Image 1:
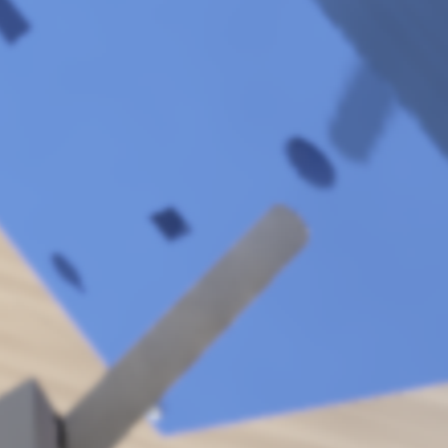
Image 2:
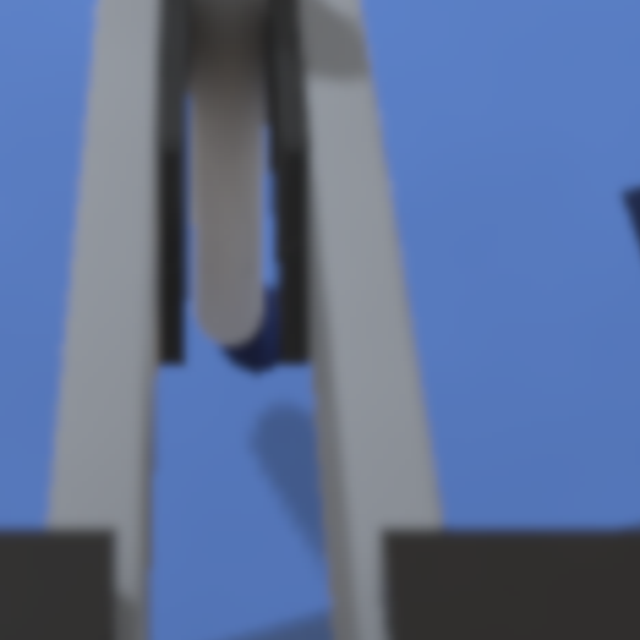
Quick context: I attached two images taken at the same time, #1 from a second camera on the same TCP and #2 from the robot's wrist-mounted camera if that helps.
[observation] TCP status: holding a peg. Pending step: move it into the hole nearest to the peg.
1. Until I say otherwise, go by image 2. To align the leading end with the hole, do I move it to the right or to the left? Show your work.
Leading end at (228, 309), hole at (257, 327)
Gap along the axis ≈ 7.1 mm
Pushed straight in, it lands at (230, 351)
Its miss has a component of 27.7 px to the left
Scale that way ≈ 12.77 px/mm
Offset = 27.7 / 12.77 = 2.2 mm
=> Right

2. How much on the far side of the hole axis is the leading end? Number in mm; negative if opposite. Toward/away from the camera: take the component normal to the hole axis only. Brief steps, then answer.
Image 2: leading end at (228, 309), hole at (257, 327)
Image 1: leading end at (290, 223), hole at (309, 163)
Let g be the gap along the axis, d the offset away from image 2's camera, and s the offset to the right in image 2
s ≈ -2.2 mm
In image 2 it looks 1.2 mm out along the axis: 0.38 g + 0.92 d + 0.01 s = 1.2
In image 1 it looks 5.7 mm out along the axis: 0.84 g + 0.49 d - 0.21 s = 5.7
Solving: g = 7.2 mm, d = -1.6 mm
=> -1.6
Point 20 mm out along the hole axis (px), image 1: (192, 289)
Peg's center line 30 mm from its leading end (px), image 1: (93, 426)
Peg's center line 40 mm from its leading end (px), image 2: (227, 21)
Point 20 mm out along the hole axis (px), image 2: (252, 202)
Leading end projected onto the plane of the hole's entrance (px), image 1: (330, 179)
